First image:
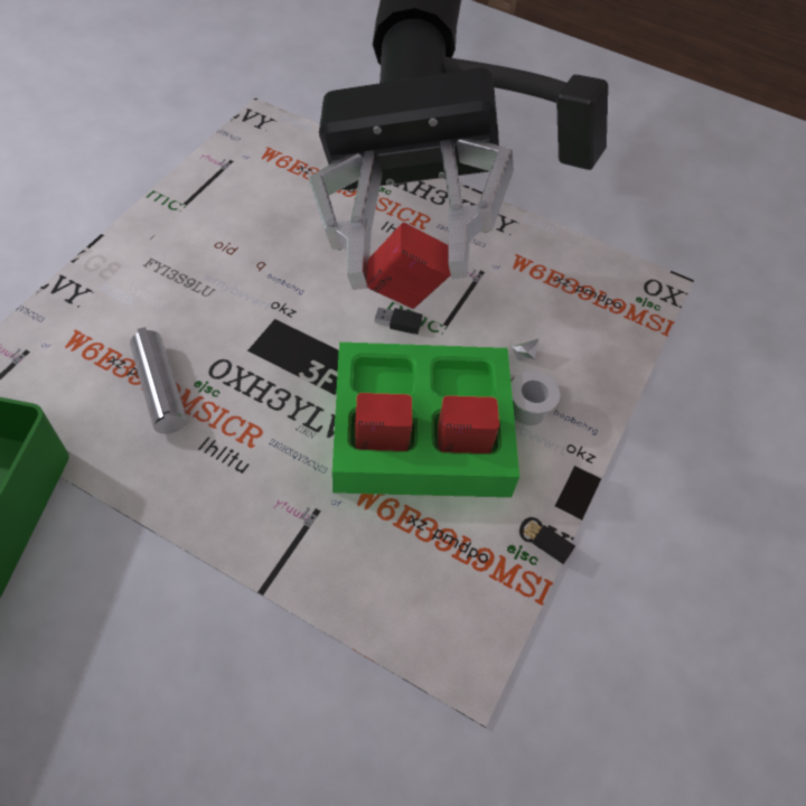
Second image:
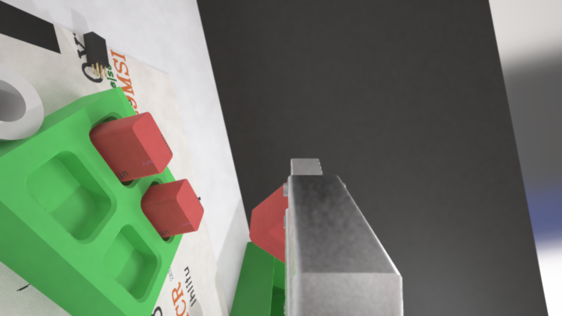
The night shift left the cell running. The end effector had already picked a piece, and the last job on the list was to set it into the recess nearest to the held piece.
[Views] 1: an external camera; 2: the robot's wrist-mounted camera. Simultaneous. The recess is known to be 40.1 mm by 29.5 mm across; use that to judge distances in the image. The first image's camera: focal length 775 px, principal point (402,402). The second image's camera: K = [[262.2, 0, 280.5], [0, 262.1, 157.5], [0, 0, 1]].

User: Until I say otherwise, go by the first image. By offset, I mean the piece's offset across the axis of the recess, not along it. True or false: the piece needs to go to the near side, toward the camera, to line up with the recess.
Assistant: True
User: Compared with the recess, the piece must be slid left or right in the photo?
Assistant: Left
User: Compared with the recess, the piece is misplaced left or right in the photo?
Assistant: Right
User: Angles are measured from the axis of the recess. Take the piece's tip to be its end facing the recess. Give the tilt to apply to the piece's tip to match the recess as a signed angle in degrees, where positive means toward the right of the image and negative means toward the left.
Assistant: +31°
